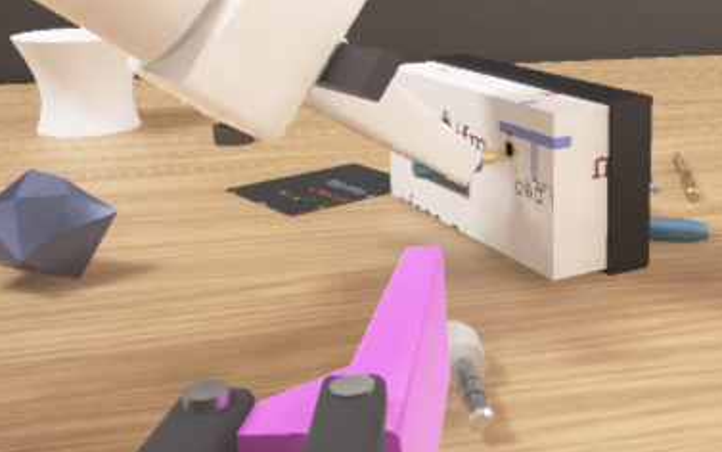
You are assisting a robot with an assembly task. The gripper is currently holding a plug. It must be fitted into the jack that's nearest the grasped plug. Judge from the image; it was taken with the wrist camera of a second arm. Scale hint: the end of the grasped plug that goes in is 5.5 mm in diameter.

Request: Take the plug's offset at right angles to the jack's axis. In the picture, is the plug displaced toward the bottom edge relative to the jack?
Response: Yes
